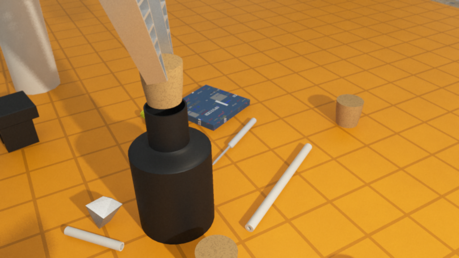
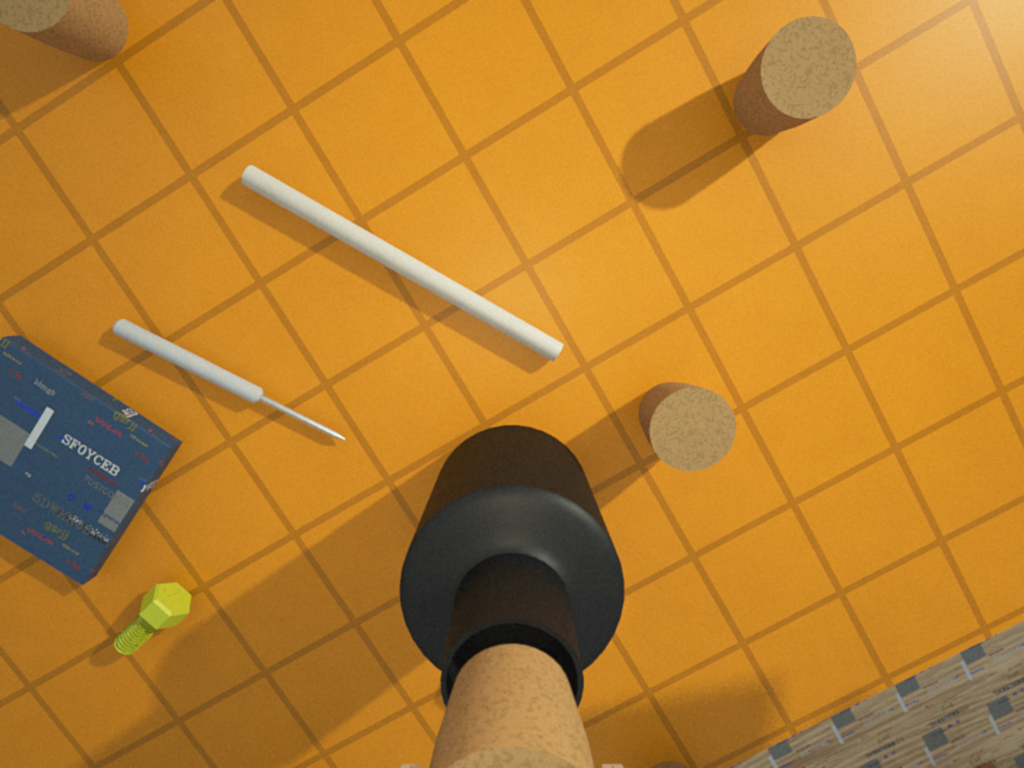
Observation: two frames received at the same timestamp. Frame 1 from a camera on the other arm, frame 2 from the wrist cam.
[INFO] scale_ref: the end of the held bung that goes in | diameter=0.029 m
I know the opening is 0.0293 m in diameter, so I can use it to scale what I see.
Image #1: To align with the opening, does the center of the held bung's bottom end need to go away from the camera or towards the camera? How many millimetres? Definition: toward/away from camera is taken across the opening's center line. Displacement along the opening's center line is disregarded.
Towards, 0.1 mm
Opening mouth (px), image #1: x=165, y=105
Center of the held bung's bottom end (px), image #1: x=164, y=100
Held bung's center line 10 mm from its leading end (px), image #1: x=163, y=88
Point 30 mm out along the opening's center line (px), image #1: x=160, y=68
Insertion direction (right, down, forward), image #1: [0.01, 0.84, 0.55]
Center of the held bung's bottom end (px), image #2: x=511, y=698
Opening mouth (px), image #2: x=512, y=683
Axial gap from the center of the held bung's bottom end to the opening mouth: 4.4 mm
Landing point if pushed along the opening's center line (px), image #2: x=511, y=684
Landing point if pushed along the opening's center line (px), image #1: x=165, y=105
